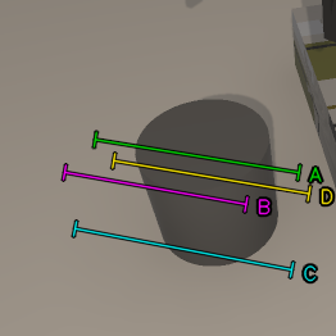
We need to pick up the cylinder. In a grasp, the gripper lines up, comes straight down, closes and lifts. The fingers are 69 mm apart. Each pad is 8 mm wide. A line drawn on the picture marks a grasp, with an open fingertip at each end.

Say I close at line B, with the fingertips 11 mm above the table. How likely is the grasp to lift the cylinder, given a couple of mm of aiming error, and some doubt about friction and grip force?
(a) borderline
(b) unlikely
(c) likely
b
